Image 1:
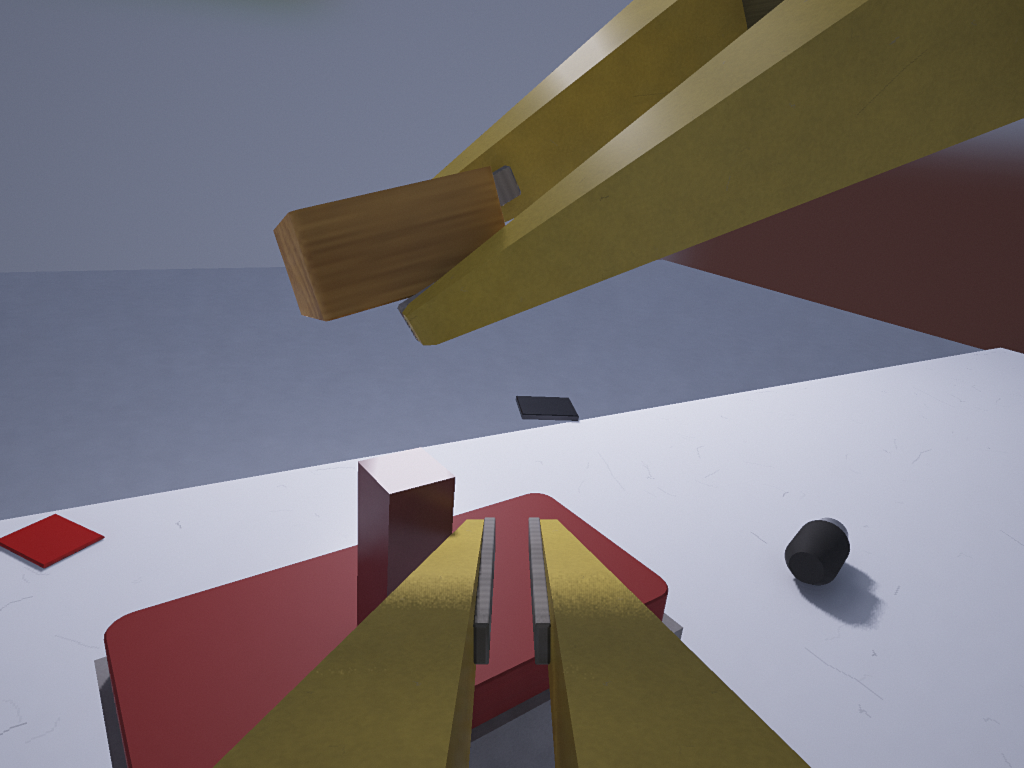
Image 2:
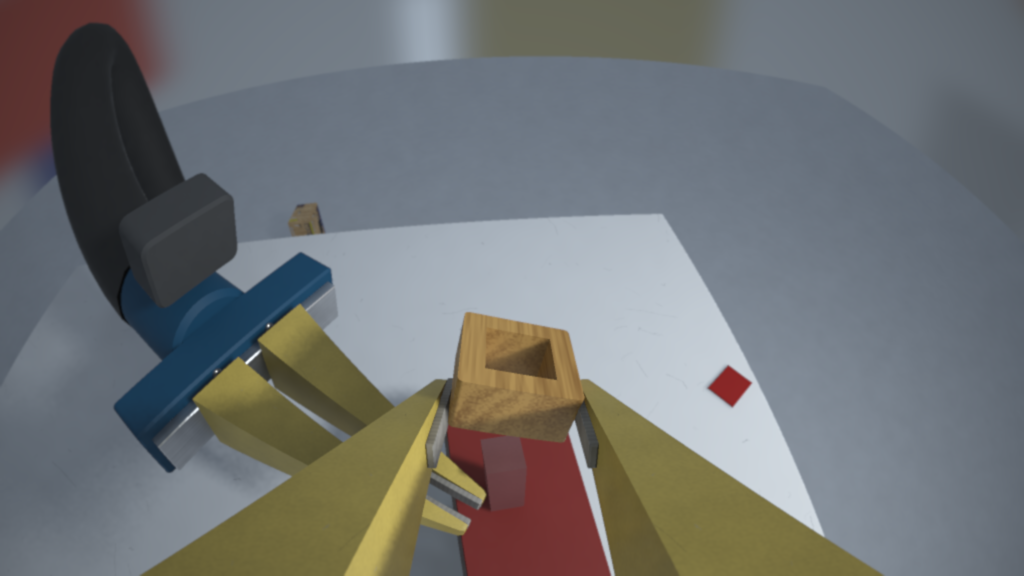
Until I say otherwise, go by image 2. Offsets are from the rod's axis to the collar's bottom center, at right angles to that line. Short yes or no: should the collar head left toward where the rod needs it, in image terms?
Yes
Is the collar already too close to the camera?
No
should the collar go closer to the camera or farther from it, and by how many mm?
closer to the camera, 1.7 mm
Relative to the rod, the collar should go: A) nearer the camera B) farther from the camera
A
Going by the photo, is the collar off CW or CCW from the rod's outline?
It's off 11° CW.
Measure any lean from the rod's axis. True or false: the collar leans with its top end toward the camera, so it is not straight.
False
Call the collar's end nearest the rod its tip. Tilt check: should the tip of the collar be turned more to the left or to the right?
right
